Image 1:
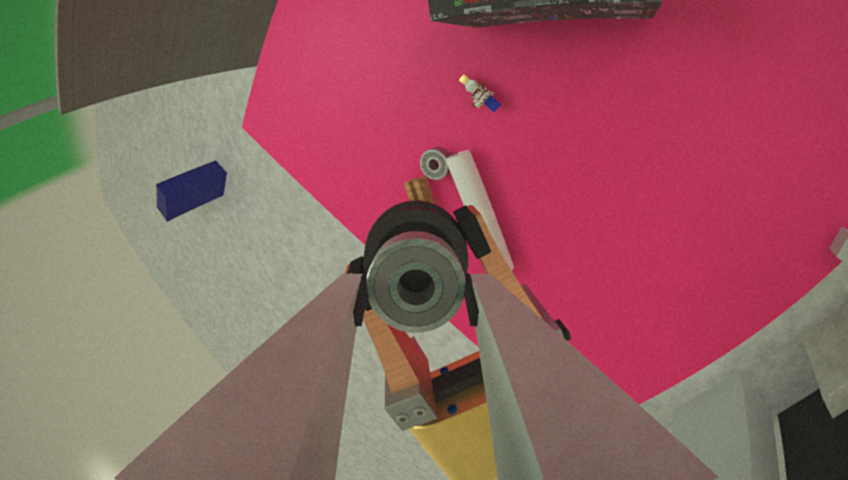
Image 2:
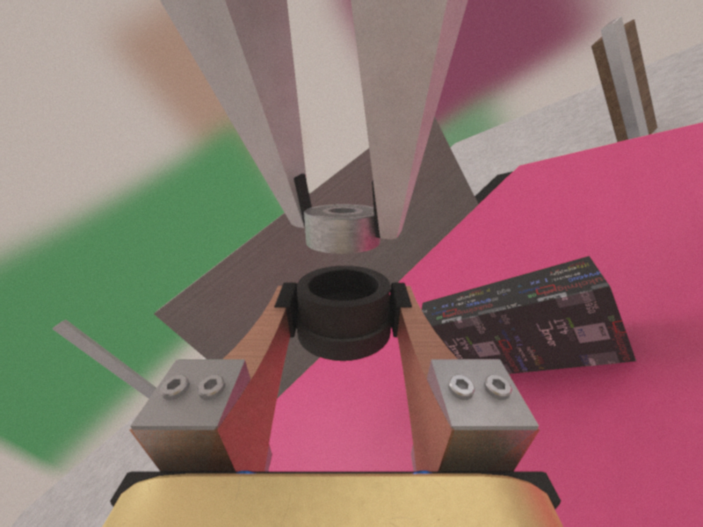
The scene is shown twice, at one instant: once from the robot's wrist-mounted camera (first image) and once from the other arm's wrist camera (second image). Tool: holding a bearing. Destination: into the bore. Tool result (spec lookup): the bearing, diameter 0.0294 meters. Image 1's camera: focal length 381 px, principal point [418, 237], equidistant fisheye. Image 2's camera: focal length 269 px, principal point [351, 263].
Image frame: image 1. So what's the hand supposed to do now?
It's lined up and straight, so guide it straight in.
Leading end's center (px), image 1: [415, 276]
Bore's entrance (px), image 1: [415, 262]
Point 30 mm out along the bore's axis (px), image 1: [416, 286]
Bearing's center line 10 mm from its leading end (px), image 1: [415, 285]
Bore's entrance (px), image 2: [343, 282]
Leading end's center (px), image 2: [343, 241]
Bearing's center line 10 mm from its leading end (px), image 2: [342, 216]
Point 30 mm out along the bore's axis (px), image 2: [342, 212]
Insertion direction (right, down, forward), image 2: [0.00, 0.93, 0.37]
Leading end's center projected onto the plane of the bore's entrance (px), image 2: [343, 282]
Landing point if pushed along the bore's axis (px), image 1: [415, 262]

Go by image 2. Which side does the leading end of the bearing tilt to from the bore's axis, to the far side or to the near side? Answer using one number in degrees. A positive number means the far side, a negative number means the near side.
0
